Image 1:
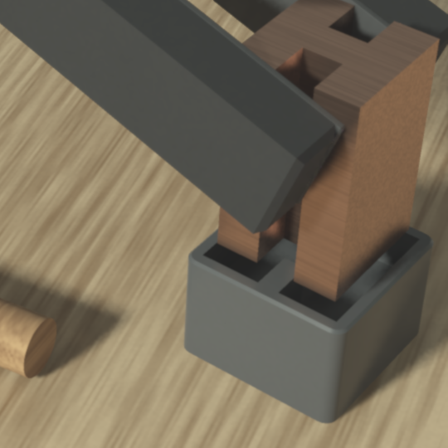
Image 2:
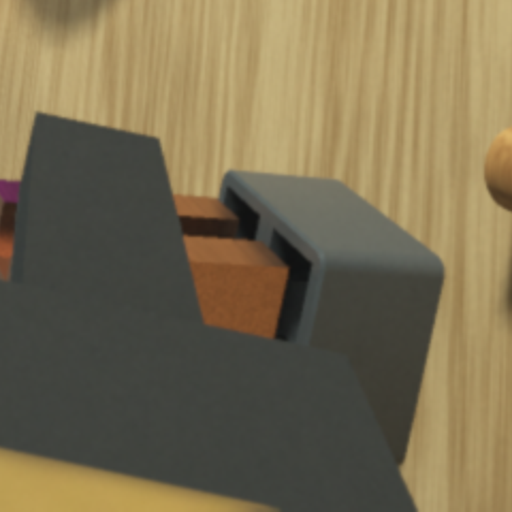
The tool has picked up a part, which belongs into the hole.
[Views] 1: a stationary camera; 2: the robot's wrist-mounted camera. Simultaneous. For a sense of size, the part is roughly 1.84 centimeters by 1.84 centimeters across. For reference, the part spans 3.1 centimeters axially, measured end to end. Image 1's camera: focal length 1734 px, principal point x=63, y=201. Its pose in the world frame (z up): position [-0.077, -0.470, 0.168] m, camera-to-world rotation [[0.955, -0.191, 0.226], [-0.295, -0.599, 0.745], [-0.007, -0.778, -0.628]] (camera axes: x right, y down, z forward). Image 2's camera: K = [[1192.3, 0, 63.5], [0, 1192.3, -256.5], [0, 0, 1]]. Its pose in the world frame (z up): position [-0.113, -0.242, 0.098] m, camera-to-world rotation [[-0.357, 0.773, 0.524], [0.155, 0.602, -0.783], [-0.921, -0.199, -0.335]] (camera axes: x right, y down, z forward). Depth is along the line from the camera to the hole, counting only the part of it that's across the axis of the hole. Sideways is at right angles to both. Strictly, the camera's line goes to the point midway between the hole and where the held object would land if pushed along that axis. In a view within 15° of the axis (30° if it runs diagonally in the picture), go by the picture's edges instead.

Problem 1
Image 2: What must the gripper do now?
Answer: It's lined up and straight, so slide it straight in.
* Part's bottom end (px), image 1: x=313, y=236
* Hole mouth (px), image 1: x=311, y=247
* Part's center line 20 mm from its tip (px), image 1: x=327, y=115
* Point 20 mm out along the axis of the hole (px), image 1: x=324, y=127
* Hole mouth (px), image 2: x=248, y=306
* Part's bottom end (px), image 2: x=234, y=305
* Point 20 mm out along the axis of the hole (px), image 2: x=96, y=299
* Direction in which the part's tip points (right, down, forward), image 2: [0.92, 0.20, 0.33]
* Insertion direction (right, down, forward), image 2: [0.92, 0.20, 0.33]
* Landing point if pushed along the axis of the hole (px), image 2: x=248, y=306
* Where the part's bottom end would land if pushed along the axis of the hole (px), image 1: x=312, y=247
